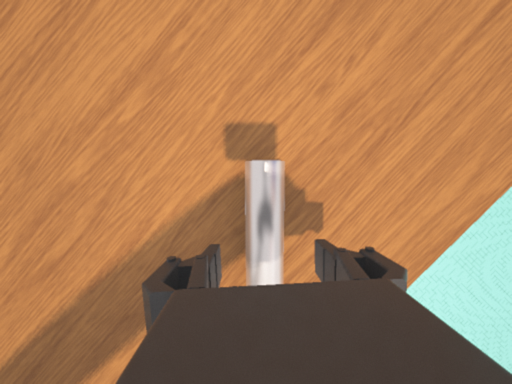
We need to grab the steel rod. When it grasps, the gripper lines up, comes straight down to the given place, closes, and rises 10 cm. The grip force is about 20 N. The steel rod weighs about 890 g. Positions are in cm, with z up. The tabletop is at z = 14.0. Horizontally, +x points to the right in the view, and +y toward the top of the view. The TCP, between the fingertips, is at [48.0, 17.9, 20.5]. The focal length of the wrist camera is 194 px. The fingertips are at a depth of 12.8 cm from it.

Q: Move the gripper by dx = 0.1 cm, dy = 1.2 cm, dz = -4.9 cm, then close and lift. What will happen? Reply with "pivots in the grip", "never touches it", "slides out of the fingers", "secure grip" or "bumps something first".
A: secure grip

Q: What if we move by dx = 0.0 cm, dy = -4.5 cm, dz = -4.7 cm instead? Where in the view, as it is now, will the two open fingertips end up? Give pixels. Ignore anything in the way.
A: [229, 284] and [296, 280]

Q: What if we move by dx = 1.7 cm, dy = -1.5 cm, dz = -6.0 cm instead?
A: [248, 246] and [311, 243]

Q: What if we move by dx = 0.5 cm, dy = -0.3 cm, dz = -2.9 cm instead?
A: [233, 248] and [309, 244]

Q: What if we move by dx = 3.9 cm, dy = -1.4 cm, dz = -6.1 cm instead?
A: [270, 244] and [332, 241]

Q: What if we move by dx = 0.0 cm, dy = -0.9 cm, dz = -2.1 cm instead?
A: [225, 259] and [305, 255]

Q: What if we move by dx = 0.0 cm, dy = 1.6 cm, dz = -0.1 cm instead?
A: [220, 235] and [314, 231]

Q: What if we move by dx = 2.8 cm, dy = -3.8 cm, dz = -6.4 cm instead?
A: [258, 267] and [319, 264]
